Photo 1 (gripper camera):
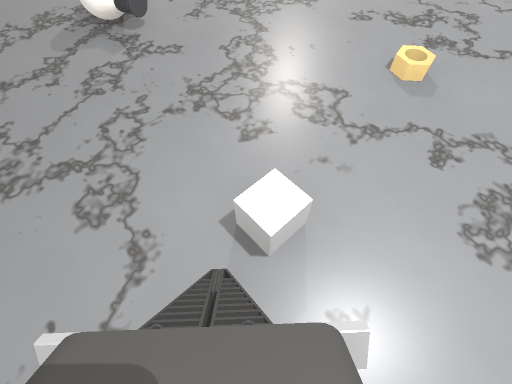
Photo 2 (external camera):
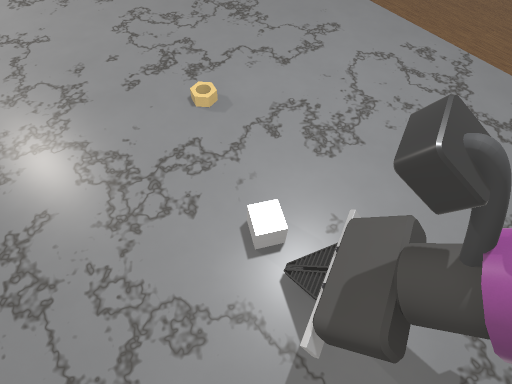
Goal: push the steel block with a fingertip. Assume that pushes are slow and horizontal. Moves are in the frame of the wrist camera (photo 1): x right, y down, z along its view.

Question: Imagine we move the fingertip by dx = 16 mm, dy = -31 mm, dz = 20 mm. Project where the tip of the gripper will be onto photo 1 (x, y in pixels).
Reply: [248, 221]

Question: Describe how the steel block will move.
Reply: It slides, and turns clockwise by about 5° (seen from above).

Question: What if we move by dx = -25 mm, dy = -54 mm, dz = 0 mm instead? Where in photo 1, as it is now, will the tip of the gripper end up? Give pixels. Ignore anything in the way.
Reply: [176, 185]

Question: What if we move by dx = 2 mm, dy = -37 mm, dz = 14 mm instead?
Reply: [226, 212]
